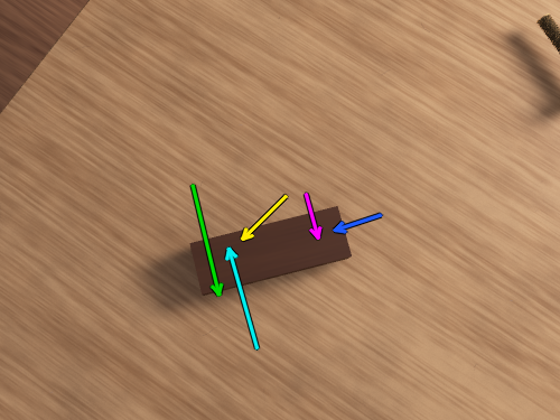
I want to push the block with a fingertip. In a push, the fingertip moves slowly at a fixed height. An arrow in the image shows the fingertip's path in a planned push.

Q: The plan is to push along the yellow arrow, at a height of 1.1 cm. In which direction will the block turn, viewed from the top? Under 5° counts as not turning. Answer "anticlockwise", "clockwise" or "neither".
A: anticlockwise
